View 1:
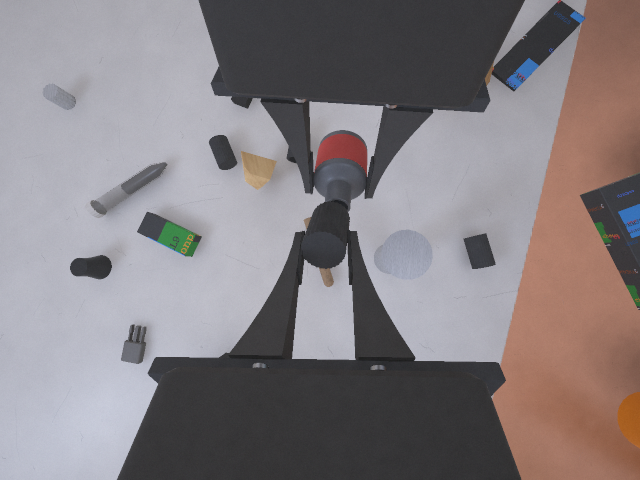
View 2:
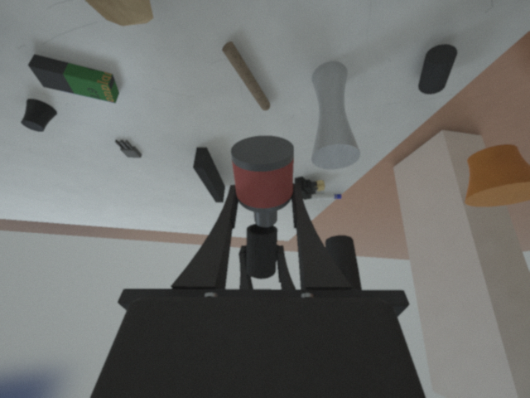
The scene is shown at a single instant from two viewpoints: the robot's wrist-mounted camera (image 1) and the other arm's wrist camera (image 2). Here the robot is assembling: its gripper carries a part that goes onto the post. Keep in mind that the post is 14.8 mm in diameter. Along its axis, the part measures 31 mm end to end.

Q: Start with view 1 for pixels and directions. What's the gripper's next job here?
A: Swing the part's rear end 3° to the right and 22° further from the camera, pivoting on its leading end. Move the part 2.8 mm to the right. Then guide it straight on.
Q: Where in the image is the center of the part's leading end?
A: (330, 218)
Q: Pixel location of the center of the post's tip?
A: (337, 207)
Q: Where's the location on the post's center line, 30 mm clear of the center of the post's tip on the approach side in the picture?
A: (332, 252)
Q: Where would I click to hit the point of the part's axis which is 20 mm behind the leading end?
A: (326, 238)
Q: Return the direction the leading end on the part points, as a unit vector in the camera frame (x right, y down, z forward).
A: [0.15, -0.54, 0.83]
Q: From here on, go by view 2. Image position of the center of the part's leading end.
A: (262, 229)
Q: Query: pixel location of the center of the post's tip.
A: (265, 219)
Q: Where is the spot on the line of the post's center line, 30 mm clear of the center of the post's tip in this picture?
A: (267, 250)
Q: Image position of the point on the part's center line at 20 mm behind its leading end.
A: (261, 256)
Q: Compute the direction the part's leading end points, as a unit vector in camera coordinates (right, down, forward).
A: [0.02, -0.96, -0.28]
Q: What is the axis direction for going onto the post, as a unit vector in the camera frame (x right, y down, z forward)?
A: [-0.04, -0.79, -0.62]
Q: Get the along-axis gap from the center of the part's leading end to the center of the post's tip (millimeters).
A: 8.5
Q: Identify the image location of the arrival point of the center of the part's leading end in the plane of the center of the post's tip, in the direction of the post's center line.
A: (261, 219)
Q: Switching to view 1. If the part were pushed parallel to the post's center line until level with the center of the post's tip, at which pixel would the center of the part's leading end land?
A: (332, 206)
